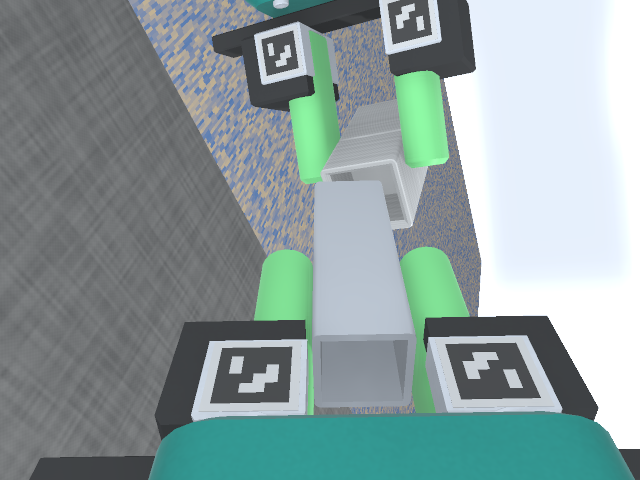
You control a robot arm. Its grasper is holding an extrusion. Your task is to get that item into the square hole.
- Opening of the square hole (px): [366, 199]
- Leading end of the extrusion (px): [348, 210]
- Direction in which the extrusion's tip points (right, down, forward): [0.00, -0.53, 0.85]
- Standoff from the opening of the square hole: 13.7 mm
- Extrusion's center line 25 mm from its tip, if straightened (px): [325, 260]
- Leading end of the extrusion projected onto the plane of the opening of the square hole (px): [358, 188]
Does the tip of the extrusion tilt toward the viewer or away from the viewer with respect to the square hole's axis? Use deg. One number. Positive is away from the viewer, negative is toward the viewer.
10.1
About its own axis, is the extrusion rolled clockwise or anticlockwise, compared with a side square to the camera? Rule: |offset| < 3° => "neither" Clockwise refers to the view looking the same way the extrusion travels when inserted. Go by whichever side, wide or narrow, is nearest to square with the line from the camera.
Clockwise
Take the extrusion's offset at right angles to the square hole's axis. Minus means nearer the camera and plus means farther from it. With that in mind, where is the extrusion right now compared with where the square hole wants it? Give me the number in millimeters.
-2.8 mm
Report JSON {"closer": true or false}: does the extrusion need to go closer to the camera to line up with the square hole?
{"closer": false}
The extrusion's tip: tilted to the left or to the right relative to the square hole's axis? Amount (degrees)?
14.0° left
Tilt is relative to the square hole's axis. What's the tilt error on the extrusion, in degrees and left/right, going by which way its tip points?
14.0° left
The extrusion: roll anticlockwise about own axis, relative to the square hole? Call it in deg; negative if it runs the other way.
-16.5
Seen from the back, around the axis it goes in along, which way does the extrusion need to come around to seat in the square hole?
Counterclockwise
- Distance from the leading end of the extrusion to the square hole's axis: 4.9 mm
